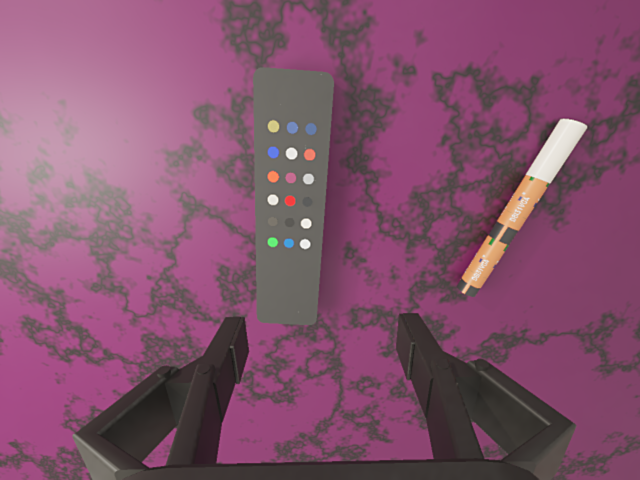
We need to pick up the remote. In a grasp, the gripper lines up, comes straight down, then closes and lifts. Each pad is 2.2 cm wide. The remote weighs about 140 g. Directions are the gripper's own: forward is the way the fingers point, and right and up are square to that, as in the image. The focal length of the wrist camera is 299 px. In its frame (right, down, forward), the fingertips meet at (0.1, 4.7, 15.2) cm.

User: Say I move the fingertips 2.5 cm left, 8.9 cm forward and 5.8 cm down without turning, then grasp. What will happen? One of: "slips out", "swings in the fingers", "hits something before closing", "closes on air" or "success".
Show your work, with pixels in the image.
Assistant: Open fingertips: (248, 321) and (337, 319)
Their height above the table: 1.2 cm
Way in: clear.
The fingers overlap it by 0.8 cm from their tips.
Width at the pads: 4.8 cm
Once gripped, the pads press on it head-on.
Weight: about 140 g
Center of mass: (290, 213), 9.0 cm horizontally from the middle of where it's gripped
The pads can hold that.
Answer: success

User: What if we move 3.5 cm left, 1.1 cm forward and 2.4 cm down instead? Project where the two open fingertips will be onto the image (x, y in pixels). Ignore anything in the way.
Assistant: (195, 356) and (328, 353)

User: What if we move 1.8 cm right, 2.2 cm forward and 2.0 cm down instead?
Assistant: (289, 335) and (415, 333)

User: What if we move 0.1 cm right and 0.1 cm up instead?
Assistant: (249, 332) and (399, 329)

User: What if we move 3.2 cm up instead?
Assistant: (239, 278) and (402, 274)

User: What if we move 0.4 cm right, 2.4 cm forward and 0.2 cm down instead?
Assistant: (264, 309) and (394, 307)

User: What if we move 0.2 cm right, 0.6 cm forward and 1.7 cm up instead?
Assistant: (249, 299) and (400, 296)

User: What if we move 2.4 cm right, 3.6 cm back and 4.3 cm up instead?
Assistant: (282, 300) and (503, 295)
